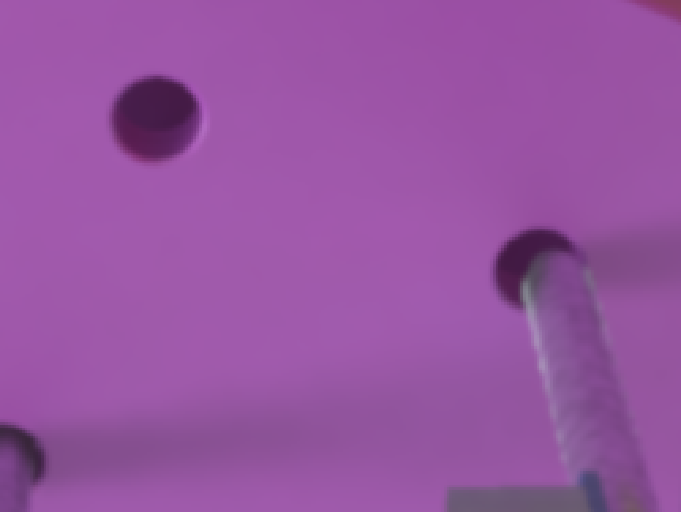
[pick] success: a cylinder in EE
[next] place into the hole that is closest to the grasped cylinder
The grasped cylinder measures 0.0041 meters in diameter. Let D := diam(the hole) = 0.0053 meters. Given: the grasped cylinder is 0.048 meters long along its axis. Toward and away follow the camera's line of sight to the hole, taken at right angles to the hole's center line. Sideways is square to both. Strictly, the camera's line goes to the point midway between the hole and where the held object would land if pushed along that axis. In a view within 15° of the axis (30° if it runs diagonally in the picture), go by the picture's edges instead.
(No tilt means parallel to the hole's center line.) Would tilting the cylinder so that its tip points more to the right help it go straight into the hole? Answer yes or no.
no
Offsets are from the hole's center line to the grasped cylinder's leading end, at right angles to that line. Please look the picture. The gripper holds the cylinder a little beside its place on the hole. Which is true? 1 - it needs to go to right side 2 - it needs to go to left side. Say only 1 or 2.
2
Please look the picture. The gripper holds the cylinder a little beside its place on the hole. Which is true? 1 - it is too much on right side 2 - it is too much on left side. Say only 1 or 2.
1
